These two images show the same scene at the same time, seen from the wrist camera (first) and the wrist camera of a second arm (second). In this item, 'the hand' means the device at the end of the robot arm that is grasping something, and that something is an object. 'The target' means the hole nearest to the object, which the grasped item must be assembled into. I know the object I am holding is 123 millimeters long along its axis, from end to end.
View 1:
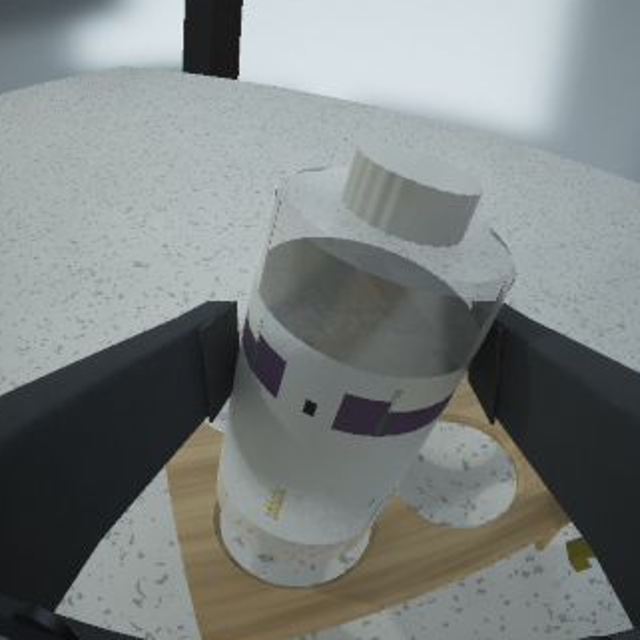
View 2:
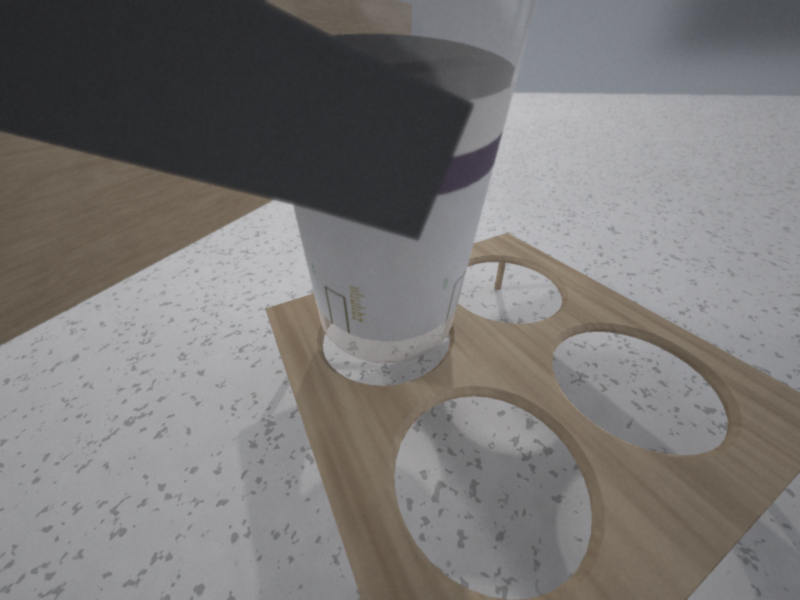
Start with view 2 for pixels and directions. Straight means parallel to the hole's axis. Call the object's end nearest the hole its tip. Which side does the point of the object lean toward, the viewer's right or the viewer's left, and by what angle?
The viewer's left, 3°
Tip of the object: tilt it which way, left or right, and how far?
3° to the right
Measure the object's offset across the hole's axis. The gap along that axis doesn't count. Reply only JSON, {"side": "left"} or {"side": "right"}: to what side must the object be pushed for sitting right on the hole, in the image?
{"side": "left"}
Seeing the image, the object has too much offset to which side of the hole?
The right
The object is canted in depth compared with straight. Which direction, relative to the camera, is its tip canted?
Away from the camera
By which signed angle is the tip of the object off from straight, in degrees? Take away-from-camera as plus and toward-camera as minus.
+11°
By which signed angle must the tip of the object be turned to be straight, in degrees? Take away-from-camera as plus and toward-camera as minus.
-11°
